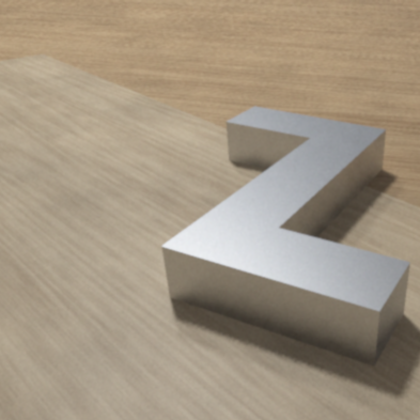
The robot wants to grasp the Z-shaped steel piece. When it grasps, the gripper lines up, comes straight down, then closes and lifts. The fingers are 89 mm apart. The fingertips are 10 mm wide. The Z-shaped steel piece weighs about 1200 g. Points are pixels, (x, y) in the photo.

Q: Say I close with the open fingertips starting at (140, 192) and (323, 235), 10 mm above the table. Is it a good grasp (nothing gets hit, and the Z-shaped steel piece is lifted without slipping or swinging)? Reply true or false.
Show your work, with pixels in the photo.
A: Way in: clear.
The fingers overlap it by 12 mm from their tips.
Width at the pads: 32 mm
Once gripped, the pads press on it about 10° from head-on.
Weight: about 1200 g
Center of mass: (297, 198), 23 mm horizontally from the middle of where it's gripped
That's more twist than the pads can resist.
Answer: false
